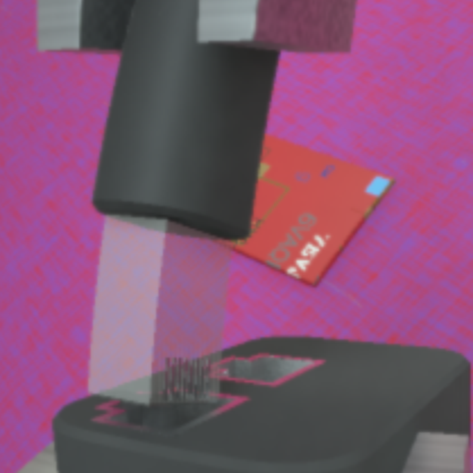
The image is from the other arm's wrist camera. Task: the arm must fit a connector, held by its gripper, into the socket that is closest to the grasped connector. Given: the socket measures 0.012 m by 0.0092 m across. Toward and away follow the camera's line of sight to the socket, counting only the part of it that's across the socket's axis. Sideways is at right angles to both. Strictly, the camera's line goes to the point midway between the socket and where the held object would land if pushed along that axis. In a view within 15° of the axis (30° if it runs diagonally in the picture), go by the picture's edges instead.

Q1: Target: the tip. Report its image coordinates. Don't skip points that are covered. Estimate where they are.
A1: (155, 399)
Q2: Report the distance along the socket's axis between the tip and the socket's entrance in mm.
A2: 1 mm
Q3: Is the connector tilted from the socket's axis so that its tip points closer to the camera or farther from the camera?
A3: closer
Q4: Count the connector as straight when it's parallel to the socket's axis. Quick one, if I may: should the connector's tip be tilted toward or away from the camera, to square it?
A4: Away
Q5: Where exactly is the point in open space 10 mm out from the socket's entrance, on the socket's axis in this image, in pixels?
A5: (169, 296)
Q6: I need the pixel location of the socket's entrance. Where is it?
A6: (173, 409)
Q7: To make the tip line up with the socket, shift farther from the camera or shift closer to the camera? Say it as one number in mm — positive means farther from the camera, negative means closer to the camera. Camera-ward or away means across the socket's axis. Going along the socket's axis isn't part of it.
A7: 1
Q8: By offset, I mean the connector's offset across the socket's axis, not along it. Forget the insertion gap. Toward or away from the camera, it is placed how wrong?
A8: Too much toward the camera
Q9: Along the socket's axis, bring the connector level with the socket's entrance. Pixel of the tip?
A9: (156, 413)
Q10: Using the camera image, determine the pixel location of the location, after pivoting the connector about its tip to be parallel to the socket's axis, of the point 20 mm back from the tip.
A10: (154, 163)
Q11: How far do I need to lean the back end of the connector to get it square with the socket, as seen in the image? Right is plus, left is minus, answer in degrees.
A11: -7°
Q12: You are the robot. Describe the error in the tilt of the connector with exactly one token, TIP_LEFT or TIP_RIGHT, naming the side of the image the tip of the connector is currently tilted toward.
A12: TIP_LEFT
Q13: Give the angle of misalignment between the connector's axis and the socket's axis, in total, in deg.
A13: 11
